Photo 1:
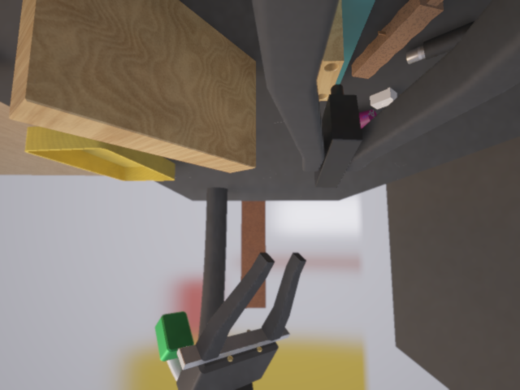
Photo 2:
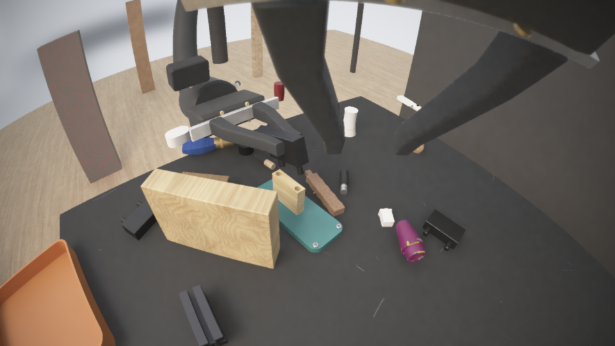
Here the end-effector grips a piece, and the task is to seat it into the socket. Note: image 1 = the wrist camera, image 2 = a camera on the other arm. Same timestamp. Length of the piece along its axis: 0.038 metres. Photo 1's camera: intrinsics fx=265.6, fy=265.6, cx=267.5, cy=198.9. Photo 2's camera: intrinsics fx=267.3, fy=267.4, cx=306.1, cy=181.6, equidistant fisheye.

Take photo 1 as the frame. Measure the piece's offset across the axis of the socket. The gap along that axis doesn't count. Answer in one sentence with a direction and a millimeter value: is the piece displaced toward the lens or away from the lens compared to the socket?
It is displaced 2.2 mm away from the lens.
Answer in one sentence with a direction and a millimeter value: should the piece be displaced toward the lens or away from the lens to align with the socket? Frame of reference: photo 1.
It should be displaced 2.2 mm toward the lens.
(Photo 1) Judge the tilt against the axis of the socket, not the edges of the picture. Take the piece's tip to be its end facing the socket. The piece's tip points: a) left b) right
a
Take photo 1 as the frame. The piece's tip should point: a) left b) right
b
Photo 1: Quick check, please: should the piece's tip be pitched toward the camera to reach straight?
Yes
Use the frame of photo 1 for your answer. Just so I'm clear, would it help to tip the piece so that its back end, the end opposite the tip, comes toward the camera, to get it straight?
No
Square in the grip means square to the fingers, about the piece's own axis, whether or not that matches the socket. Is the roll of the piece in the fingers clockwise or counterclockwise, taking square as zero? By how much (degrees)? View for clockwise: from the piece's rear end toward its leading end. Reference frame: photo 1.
0°
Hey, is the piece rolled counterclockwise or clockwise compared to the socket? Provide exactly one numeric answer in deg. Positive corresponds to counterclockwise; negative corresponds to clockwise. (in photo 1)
-2
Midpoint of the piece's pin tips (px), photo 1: [330, 108]
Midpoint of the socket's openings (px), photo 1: [326, 83]
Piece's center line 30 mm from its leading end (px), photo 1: [334, 154]
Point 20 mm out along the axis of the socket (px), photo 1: [327, 118]
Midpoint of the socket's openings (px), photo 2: [288, 180]
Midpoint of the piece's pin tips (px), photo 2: [291, 170]
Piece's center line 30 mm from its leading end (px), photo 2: [284, 142]
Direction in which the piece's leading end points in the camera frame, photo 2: [0.17, 0.84, 0.51]
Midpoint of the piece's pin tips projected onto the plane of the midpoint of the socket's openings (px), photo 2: [291, 180]
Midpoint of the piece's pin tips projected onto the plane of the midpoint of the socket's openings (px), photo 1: [329, 85]
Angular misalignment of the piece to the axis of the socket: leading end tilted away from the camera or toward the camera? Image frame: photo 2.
Toward
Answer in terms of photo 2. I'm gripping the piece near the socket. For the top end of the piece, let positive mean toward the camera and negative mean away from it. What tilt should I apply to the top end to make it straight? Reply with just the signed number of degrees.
12
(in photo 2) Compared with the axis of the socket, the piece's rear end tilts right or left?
Left
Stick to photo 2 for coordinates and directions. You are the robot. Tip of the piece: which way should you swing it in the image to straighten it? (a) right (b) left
b
